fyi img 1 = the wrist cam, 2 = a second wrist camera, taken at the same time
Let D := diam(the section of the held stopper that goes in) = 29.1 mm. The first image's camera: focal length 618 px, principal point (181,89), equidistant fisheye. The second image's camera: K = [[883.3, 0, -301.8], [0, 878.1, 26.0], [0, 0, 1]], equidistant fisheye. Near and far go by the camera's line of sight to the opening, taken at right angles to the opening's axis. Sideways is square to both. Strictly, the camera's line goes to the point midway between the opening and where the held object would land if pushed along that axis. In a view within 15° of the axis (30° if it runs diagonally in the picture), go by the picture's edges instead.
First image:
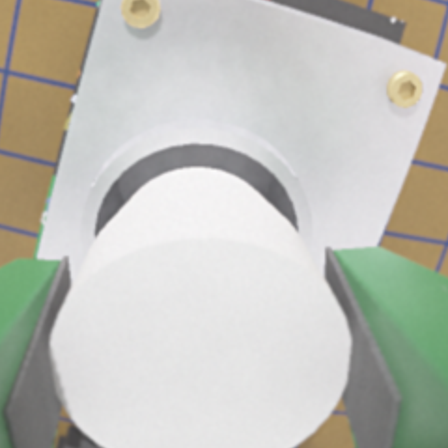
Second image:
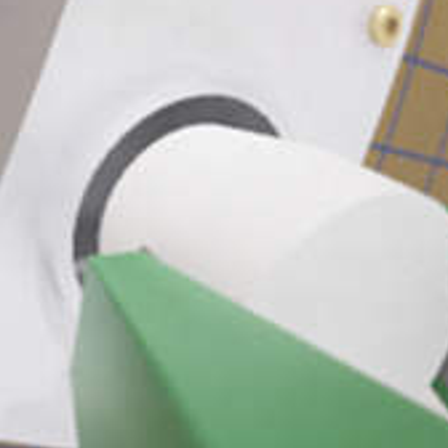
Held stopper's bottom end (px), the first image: (196,242)
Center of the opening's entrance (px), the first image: (196,241)
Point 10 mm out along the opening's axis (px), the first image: (198,273)
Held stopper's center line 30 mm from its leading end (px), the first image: (200,366)
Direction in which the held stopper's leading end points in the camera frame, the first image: [0.01, -0.20, 0.98]
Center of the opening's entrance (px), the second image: (188,219)
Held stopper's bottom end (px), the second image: (188,221)
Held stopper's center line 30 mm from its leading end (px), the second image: (338,350)
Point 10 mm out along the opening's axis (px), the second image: (231,255)
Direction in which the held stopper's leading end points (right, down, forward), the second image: [0.01, -0.20, 0.98]
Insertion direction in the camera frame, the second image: [0.01, -0.20, 0.98]
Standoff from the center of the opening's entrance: 0.1 mm
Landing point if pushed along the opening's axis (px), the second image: (187,221)
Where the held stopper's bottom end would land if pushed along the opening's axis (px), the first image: (196,242)
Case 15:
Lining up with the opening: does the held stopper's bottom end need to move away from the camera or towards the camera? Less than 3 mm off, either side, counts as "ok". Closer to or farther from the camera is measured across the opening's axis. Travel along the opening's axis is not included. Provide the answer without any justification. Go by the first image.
ok
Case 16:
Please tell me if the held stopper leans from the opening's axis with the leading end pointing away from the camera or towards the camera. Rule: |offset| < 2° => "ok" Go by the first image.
ok
